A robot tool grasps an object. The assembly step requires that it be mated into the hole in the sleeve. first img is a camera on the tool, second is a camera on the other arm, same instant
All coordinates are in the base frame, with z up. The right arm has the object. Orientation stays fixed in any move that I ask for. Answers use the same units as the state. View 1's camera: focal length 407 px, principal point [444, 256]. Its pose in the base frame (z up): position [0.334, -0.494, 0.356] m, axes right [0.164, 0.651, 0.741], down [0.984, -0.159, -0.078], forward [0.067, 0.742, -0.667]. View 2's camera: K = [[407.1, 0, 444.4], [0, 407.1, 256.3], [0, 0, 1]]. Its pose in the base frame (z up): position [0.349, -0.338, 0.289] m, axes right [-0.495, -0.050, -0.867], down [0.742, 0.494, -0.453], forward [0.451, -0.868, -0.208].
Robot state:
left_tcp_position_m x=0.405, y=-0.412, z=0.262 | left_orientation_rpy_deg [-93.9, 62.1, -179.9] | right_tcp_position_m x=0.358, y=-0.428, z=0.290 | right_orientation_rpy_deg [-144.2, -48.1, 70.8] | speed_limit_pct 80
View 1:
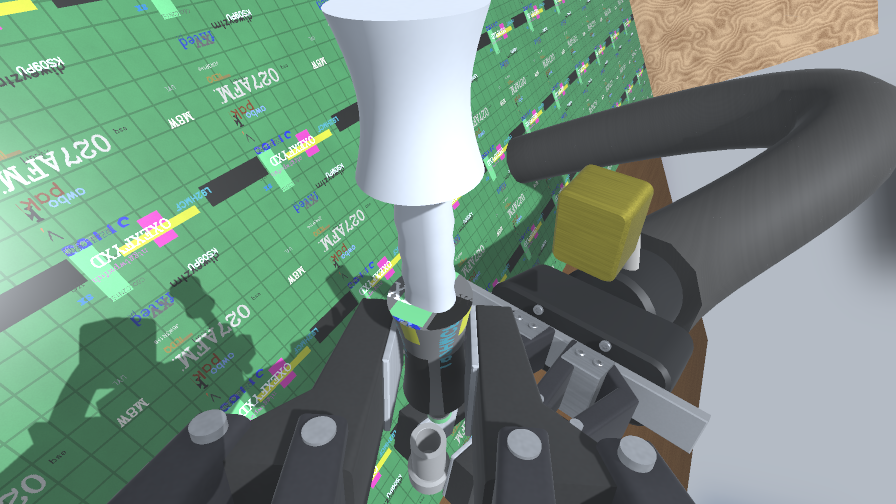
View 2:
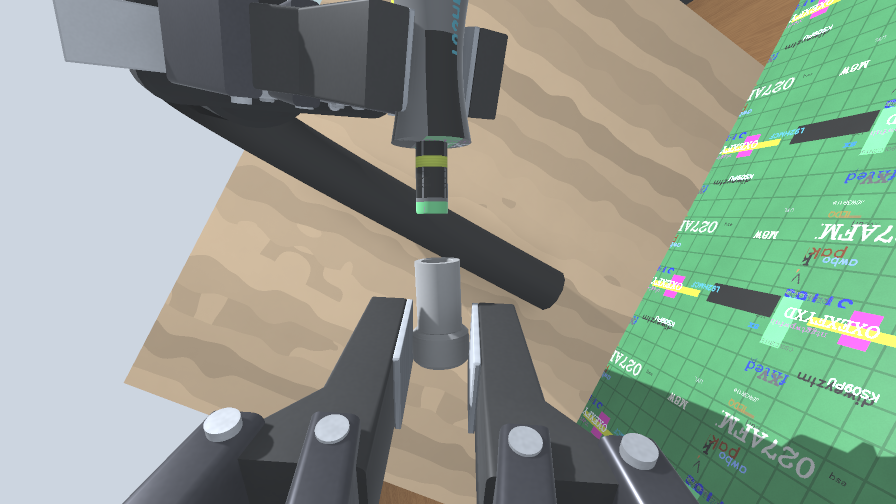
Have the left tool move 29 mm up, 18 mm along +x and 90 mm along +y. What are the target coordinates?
x=0.423, y=-0.322, z=0.291
